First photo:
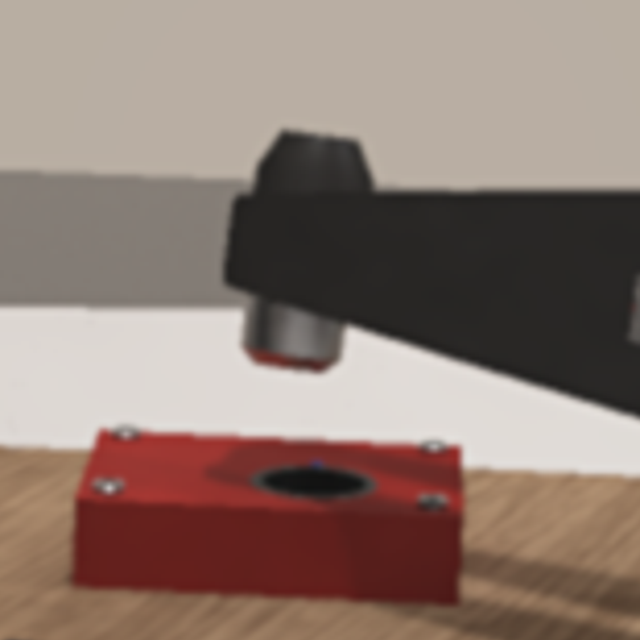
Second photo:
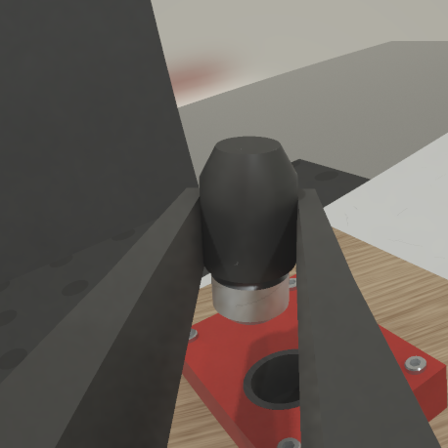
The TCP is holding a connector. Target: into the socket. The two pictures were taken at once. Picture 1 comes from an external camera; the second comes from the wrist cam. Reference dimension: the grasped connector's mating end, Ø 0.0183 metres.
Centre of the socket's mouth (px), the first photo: [314, 482]
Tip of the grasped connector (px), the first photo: [288, 368]
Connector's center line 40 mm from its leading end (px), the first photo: [319, 142]
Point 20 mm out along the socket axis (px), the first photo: [318, 372]
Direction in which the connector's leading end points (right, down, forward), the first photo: [-0.14, 0.99, 0.00]
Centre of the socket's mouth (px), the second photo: [286, 377]
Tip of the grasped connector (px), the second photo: [250, 309]
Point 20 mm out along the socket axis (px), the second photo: [270, 317]
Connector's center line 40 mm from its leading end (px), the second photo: [248, 151]
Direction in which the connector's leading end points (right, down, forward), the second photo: [0.00, 0.95, 0.32]
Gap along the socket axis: 21.0 mm
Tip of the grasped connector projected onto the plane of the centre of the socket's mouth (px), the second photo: [268, 372]
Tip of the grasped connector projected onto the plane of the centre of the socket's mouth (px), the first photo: [284, 484]
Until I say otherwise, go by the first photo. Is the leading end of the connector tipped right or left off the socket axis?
Left
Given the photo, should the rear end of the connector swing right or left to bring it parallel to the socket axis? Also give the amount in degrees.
Left, 5°
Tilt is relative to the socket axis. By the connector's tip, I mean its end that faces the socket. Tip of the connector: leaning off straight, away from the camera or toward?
Toward
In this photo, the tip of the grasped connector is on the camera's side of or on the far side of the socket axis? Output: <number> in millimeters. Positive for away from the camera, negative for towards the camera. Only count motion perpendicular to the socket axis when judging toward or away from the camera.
-2.1
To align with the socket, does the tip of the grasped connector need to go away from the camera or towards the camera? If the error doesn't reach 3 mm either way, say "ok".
ok
